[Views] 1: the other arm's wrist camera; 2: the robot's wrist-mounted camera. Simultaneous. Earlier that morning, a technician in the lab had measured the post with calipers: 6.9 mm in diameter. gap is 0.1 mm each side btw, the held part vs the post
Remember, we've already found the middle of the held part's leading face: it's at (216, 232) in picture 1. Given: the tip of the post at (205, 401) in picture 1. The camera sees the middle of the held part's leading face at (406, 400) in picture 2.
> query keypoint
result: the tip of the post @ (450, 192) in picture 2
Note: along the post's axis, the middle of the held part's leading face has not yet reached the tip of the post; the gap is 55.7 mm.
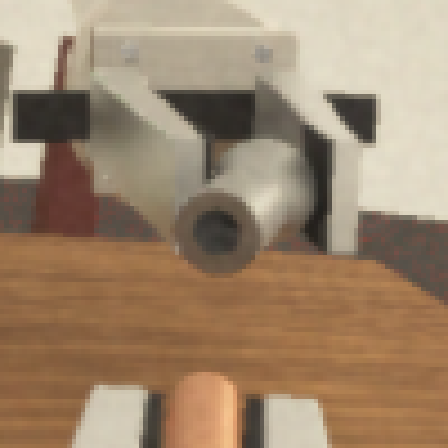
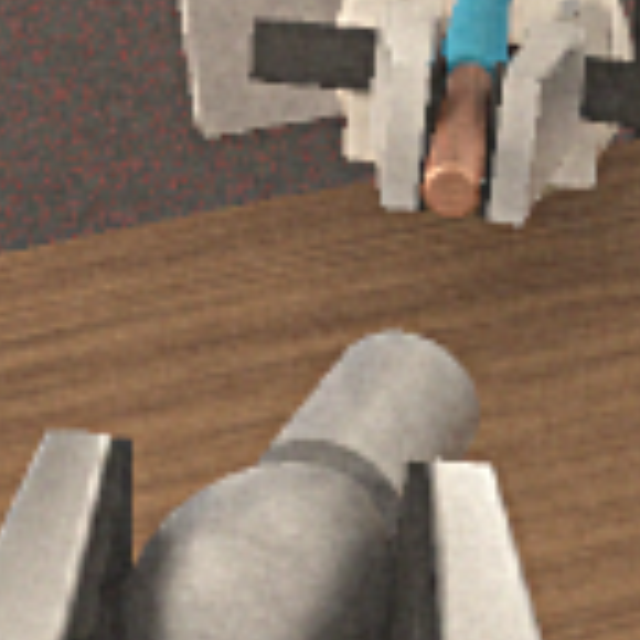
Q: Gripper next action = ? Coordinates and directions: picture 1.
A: Swing the held part's back end 13.5° to the left, pivoting on its leading end. Shift the held part 3 mm away from the viewer. Then guide it straight on.
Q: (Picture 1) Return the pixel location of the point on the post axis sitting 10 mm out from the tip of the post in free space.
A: (207, 365)
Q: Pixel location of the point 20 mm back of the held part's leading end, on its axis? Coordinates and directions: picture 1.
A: (246, 205)
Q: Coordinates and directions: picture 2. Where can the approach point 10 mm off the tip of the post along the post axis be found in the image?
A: (444, 224)
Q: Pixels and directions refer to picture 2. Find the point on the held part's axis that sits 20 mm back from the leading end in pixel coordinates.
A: (319, 525)
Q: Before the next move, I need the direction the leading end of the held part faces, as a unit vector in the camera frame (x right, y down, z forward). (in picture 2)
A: [0.44, -0.58, 0.69]
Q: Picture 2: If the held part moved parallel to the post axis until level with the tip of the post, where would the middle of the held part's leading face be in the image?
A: (450, 172)
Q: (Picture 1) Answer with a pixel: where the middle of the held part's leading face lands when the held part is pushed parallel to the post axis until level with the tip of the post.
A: (208, 379)
